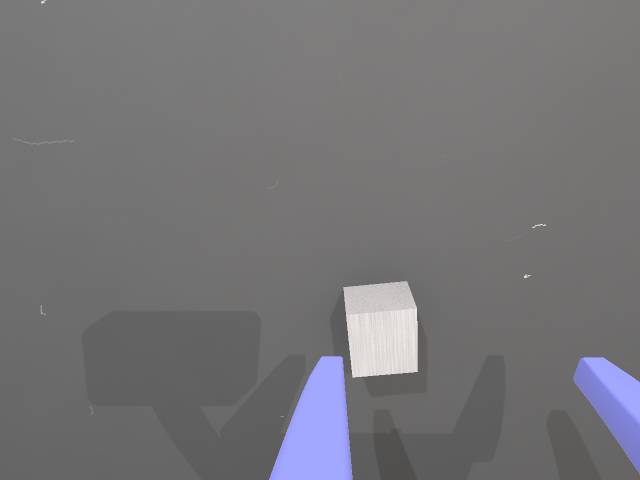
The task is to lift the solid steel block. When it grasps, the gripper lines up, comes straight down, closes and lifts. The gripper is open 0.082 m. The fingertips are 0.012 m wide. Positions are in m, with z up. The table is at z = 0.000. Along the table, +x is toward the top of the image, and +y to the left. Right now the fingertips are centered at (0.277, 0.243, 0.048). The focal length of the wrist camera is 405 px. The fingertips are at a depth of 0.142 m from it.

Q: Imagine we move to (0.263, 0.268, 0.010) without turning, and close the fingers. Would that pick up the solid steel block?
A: Yes.

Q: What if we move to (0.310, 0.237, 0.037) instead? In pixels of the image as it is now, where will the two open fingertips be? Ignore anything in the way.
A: (361, 269) and (601, 270)
